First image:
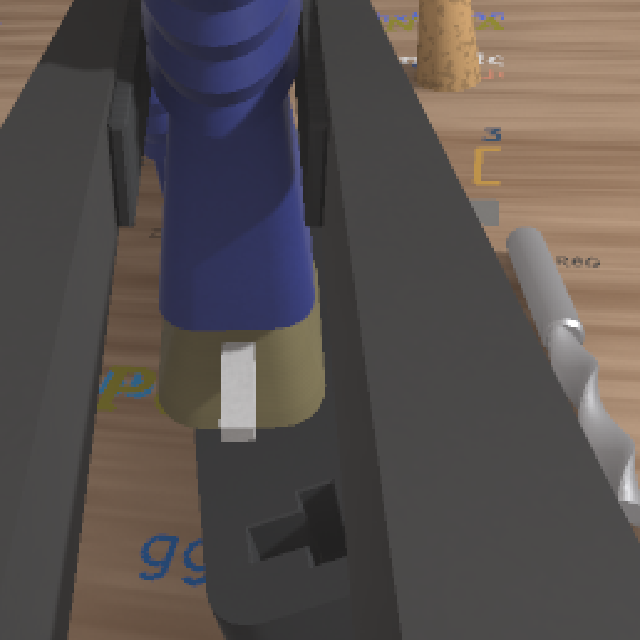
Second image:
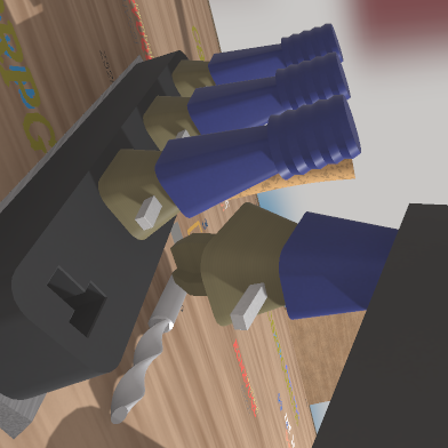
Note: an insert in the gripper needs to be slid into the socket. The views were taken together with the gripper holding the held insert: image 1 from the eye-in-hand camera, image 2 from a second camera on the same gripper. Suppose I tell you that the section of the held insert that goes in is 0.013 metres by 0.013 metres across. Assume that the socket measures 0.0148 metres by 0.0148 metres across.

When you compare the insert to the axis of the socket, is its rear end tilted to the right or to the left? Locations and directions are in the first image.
right

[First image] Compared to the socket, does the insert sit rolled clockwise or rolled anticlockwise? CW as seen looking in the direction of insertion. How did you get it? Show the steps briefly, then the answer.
Across its tip, its midline runs from [216, 394] to [273, 392]
Matched to the socket, that would run from [217, 397] to [273, 389]
So it's rolled about 8° clockwise
Final answer: clockwise

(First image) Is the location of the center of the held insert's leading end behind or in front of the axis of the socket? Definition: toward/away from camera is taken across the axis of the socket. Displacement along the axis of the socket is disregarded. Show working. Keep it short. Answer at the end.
The first image: tip at [245, 393], socket at [294, 530]
The second image: tip at [178, 259], socket at [76, 296]
Let g be the gap along the axis, d the offset away from the first image's camera, and s the offset to the right in the first image
s ≈ 0.6 mm
In the first image it looks 19.8 mm out along the axis: 0.7 g + 0.71 d = 19.8
In the second image it looks -1.0 mm across the axis (down is positive): -0.64 d + 0.77 s = -1.0
Solving: g = 26.0 mm, d = 2.3 mm
Final answer: behind

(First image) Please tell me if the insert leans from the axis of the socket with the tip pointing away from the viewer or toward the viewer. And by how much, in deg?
away, 17 degrees
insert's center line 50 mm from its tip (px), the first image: [230, 141]
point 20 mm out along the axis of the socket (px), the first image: [256, 434]
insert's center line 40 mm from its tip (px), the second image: [334, 264]
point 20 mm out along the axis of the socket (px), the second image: [153, 271]
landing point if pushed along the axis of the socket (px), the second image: [80, 290]
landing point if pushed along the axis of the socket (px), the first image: [293, 517]
